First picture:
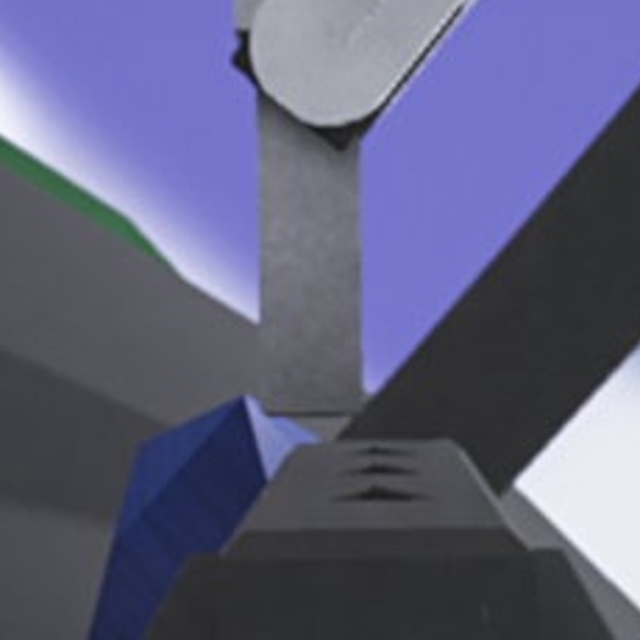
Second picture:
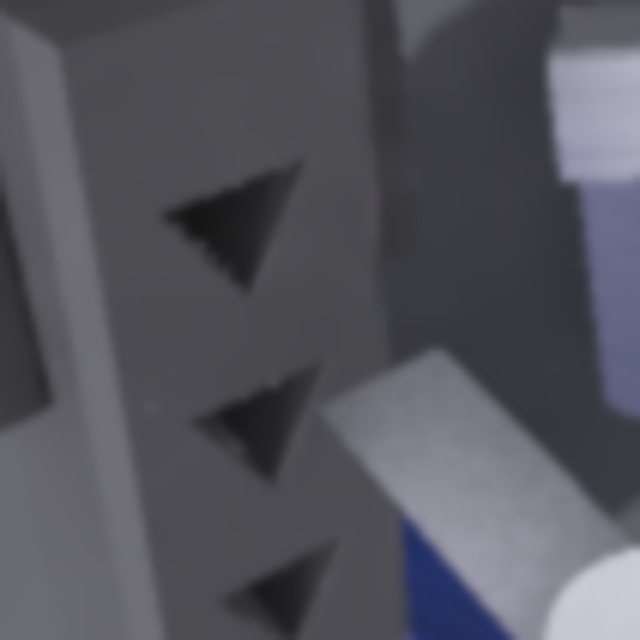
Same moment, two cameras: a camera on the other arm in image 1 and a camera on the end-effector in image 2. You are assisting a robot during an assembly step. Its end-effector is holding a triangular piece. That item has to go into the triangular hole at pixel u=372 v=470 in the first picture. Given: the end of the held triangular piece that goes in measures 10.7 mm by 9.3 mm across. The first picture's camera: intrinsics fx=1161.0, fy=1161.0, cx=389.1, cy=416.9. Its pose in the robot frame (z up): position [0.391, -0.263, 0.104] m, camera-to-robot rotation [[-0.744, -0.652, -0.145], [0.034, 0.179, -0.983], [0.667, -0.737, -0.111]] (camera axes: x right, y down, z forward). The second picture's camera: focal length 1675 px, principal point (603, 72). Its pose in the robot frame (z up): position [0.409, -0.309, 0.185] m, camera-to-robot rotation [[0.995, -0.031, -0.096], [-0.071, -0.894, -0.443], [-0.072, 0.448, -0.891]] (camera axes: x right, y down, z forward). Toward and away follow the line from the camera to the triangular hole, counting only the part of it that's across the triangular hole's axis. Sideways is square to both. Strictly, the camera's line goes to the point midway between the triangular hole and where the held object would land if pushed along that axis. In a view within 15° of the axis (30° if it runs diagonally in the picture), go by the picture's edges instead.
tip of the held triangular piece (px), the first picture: (312, 416)
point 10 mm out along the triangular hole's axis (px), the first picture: (370, 379)
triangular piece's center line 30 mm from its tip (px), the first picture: (309, 137)
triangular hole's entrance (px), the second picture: (268, 423)
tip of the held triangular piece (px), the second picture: (378, 403)
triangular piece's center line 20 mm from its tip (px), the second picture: (535, 576)
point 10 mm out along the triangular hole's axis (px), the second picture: (334, 497)
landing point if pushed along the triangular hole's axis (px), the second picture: (336, 361)
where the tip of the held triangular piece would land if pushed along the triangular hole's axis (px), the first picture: (313, 474)
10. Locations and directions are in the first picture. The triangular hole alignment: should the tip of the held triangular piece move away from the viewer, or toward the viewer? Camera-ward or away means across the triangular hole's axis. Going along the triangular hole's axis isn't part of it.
away
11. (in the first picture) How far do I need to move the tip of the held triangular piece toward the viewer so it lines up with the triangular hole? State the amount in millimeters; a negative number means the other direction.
-2.7
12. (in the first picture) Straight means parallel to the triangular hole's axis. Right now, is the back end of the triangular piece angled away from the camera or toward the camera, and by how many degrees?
Away from the camera, 4 degrees
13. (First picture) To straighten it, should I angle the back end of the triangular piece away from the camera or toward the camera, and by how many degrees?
Toward the camera, 4 degrees
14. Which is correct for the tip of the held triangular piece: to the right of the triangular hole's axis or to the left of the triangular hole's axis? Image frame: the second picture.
right
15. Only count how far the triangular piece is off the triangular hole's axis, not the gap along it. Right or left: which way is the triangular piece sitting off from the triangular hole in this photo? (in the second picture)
right
